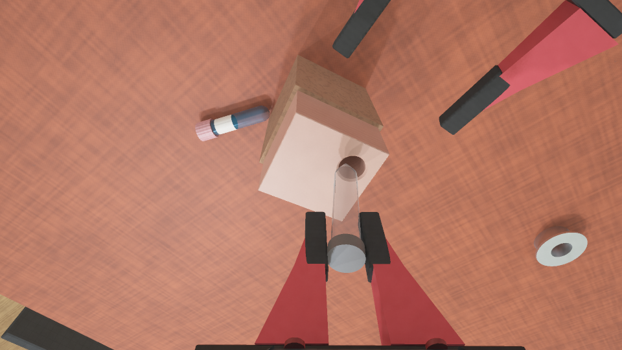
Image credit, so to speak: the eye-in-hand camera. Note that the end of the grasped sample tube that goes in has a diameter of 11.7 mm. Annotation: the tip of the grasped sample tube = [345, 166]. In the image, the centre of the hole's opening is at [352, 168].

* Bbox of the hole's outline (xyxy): [338, 156, 365, 179]
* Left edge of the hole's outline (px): [338, 171]
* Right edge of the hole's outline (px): [365, 165]
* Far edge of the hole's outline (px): [354, 179]
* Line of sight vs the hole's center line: 33°
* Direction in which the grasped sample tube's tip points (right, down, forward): [0.09, -0.51, 0.86]
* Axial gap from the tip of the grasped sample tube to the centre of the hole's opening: 2 mm
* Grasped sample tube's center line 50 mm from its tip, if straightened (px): [358, 229]
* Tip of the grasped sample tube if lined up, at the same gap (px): [352, 170]

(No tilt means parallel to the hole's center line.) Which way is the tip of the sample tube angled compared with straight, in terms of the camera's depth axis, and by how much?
Away from the camera, 4°

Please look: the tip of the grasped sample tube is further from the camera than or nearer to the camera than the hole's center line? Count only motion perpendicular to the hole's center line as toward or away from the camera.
Nearer

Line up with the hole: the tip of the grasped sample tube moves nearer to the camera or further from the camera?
Further

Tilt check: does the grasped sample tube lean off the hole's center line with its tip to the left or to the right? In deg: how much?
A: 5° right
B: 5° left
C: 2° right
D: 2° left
A

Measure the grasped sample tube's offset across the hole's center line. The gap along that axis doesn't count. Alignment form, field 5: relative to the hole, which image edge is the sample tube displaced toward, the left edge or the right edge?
Left edge

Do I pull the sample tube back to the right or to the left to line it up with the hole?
right
